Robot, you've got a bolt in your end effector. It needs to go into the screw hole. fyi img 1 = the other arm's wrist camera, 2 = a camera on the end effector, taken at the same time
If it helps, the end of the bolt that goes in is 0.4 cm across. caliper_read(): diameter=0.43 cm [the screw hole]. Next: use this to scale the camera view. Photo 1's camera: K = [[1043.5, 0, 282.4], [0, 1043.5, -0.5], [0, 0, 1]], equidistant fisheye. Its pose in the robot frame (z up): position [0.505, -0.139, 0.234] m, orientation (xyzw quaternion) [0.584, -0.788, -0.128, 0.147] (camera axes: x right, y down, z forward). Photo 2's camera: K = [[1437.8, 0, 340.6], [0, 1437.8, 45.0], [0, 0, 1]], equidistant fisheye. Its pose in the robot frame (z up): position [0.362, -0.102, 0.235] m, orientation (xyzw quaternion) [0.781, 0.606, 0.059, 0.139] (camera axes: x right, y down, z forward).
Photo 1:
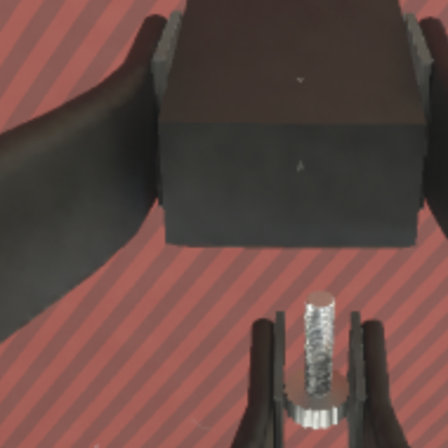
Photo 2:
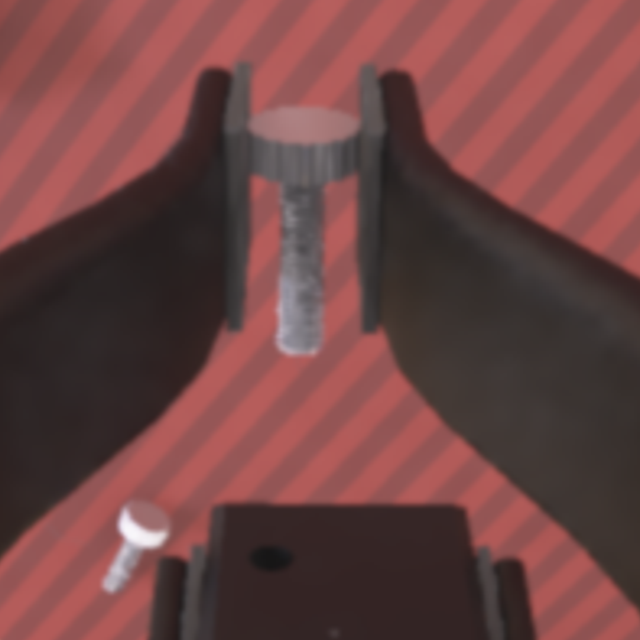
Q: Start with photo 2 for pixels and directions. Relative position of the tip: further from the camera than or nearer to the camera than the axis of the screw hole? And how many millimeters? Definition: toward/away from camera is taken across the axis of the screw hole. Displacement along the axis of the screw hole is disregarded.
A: 0.3 mm further
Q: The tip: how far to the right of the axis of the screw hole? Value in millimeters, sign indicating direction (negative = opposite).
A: 2.6
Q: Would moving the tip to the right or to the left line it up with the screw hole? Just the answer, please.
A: left
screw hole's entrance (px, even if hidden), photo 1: (346, 155)
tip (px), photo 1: (320, 299)
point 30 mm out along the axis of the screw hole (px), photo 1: (338, 339)
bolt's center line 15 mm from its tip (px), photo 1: (317, 379)
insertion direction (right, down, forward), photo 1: [0.00, -0.92, -0.40]
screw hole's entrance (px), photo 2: (271, 558)
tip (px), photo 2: (300, 344)
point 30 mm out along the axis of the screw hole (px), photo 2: (271, 273)
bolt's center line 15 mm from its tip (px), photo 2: (302, 185)
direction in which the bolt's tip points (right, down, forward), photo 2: [-0.02, 0.96, 0.27]
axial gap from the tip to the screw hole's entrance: 23.0 mm
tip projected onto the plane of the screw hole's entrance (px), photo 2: (298, 556)
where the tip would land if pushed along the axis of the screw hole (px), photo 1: (324, 153)
